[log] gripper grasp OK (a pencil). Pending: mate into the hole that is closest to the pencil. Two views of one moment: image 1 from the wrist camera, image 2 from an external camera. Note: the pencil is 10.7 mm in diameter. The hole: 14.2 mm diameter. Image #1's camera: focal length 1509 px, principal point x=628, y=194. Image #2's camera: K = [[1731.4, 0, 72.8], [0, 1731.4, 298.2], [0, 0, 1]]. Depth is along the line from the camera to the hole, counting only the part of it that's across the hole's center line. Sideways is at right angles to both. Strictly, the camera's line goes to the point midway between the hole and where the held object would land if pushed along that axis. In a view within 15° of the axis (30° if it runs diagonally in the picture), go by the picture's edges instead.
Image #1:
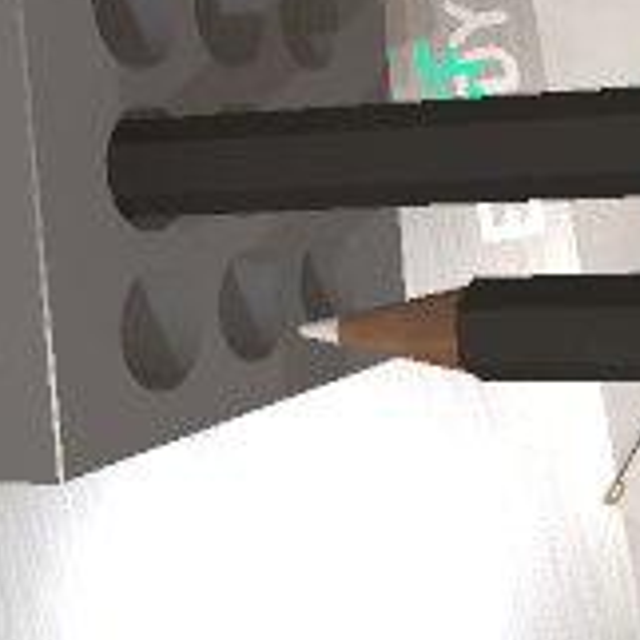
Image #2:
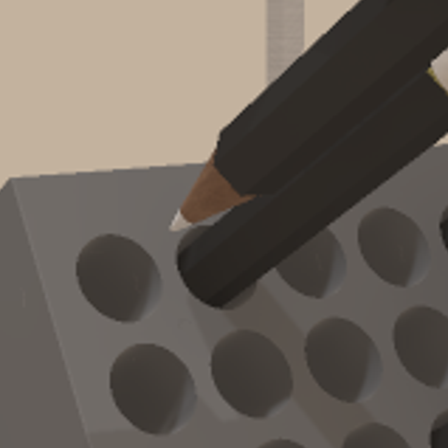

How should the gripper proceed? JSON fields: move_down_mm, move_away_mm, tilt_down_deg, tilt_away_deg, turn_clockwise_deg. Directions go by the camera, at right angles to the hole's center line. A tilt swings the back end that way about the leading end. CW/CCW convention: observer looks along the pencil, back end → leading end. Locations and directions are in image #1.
{"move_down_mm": -0.4, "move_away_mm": 0.0, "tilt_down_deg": 0, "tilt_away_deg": 0, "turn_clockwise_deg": 0}
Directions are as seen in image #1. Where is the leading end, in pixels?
x=302, y=330
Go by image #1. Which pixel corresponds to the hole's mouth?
x=162, y=327
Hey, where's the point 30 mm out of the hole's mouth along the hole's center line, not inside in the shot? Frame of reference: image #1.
x=406, y=324
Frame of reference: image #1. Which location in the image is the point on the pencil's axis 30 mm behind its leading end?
x=565, y=328
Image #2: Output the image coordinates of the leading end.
x=173, y=228
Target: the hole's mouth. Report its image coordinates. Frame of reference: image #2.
x=119, y=278
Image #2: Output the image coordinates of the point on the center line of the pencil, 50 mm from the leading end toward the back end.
x=376, y=47
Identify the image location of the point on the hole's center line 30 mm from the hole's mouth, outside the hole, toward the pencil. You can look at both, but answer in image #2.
x=219, y=189
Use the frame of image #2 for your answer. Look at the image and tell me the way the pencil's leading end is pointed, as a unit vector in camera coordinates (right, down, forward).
[-0.42, 0.38, 0.82]
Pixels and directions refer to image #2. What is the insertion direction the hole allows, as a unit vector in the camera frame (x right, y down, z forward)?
[-0.42, 0.38, 0.82]
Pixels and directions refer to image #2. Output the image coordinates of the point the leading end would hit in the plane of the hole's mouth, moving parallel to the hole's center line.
x=117, y=278
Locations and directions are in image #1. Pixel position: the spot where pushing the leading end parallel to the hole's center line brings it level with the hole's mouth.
x=163, y=331
